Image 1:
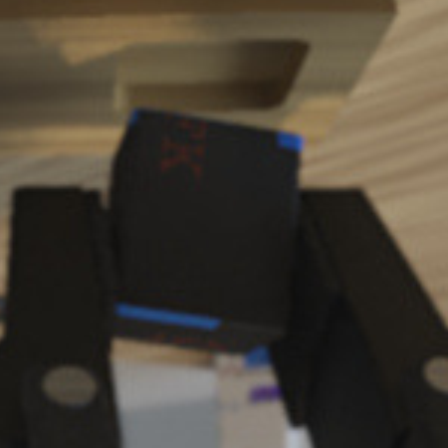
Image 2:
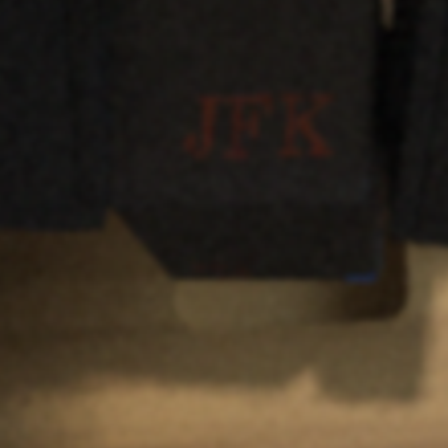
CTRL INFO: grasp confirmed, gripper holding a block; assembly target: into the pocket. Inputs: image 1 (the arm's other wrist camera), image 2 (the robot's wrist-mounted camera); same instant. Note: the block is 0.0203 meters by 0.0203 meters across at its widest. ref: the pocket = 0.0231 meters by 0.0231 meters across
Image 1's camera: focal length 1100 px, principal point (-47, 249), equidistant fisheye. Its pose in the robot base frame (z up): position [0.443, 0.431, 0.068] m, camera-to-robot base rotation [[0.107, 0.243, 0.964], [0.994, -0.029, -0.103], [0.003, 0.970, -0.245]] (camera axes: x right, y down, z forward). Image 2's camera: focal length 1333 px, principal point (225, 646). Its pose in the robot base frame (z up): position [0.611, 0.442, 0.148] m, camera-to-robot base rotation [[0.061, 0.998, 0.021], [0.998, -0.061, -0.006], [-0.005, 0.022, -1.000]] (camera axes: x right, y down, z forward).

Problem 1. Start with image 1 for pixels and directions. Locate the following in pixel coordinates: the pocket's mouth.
(207, 78)
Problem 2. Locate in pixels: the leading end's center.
(202, 147)
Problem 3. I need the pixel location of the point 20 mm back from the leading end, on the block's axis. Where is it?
(186, 307)
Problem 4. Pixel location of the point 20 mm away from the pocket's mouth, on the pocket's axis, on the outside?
(219, 233)
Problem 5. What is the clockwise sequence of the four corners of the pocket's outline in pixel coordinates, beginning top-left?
(119, 42), (315, 38), (281, 110), (113, 114)
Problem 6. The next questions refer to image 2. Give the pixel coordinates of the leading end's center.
(276, 171)
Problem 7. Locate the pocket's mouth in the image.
(288, 210)
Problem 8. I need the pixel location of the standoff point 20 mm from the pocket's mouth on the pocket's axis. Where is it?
(298, 137)
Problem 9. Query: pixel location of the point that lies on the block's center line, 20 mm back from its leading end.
(244, 89)
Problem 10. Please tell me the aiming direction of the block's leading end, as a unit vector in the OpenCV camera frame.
[0.16, -0.03, 0.99]
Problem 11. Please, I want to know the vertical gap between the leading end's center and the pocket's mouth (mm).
9.4 mm
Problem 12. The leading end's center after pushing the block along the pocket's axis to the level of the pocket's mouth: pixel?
(273, 203)
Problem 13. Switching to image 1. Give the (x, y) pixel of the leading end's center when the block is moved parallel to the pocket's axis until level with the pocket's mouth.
(197, 76)
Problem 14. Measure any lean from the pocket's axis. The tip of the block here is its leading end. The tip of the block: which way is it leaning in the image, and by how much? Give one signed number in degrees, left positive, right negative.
-9°
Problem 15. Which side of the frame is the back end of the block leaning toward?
Left
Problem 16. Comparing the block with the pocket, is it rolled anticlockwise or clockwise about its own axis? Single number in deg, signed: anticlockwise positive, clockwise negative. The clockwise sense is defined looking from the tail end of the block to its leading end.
-6
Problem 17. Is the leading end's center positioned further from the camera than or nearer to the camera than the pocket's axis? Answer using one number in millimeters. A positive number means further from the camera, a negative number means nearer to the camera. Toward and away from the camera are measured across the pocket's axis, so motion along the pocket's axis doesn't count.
-1.0
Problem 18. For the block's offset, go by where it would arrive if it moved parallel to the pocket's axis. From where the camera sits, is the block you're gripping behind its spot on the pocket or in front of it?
In front
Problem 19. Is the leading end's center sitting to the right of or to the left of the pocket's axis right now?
left
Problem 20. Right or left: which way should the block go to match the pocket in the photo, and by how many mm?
Right, 1.3 mm
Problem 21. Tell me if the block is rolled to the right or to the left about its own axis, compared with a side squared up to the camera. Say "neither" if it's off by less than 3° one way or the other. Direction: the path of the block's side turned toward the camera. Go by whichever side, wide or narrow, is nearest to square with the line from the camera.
right
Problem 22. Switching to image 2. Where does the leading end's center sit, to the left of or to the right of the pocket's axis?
left
